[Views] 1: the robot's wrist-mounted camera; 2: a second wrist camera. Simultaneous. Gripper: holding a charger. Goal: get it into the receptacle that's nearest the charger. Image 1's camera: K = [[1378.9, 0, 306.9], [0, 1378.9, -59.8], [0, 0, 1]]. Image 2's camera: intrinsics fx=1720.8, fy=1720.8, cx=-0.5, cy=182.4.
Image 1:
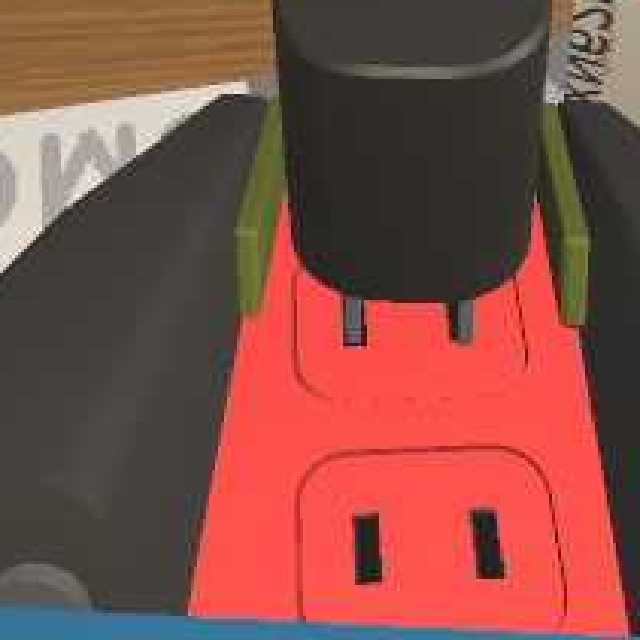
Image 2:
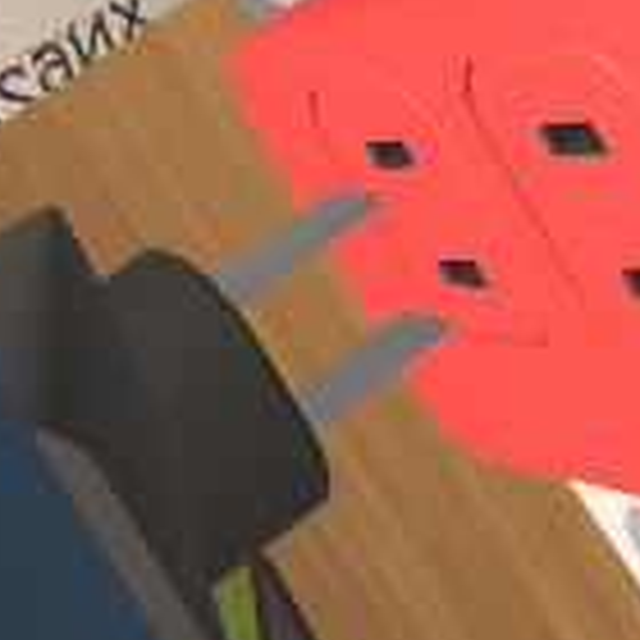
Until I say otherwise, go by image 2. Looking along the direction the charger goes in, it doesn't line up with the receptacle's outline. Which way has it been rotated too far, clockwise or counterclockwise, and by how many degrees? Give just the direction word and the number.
clockwise 5
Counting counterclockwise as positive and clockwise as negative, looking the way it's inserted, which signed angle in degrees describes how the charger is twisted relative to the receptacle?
-5°
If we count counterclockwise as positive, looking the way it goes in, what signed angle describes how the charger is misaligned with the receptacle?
-5°
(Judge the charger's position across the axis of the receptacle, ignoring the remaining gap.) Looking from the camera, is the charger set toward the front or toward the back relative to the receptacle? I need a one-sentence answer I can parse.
It is set toward the front.
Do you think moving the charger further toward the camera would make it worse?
Yes
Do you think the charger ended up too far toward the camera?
Yes
